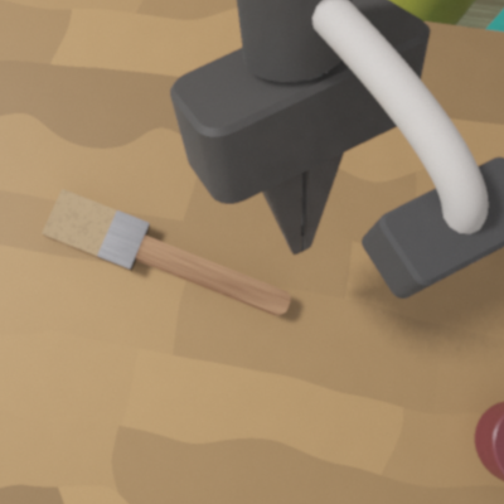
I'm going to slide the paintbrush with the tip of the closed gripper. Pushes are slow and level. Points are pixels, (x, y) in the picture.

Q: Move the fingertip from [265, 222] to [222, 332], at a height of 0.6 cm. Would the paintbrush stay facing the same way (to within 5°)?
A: No.

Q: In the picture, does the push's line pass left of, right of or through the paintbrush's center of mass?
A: Right of it

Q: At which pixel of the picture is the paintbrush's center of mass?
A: [149, 251]

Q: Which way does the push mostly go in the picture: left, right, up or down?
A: down
